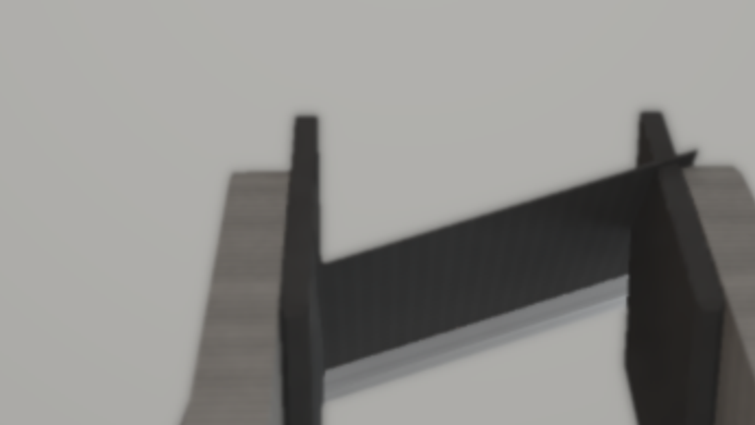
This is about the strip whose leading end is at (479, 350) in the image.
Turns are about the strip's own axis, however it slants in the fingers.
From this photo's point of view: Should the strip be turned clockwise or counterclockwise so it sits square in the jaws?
Clockwise
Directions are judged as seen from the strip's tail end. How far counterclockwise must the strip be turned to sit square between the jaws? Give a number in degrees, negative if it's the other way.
-16.6
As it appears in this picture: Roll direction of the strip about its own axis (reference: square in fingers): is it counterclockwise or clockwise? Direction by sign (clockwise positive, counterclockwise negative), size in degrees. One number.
-16.6
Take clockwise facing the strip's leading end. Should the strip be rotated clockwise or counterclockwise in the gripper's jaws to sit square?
Counterclockwise
